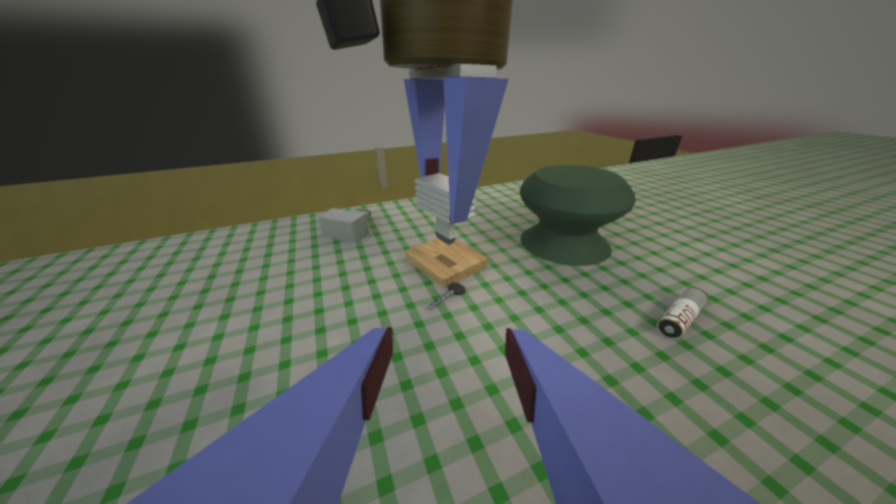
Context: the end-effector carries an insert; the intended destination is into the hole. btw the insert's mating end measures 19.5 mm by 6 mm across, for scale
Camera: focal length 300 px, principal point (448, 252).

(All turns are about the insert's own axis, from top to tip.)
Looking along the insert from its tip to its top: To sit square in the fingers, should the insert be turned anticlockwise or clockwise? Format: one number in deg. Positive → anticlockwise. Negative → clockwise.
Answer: +16
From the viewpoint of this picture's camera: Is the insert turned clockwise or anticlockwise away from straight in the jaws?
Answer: anticlockwise
